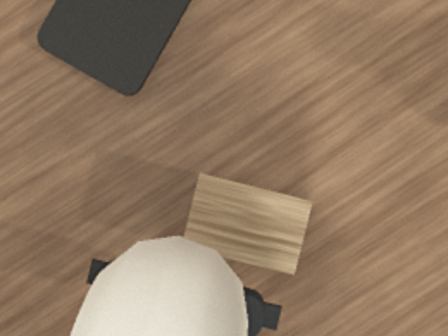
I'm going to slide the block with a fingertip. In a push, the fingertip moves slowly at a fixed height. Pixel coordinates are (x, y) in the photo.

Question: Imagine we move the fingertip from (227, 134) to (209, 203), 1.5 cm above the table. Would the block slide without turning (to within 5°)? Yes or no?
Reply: No
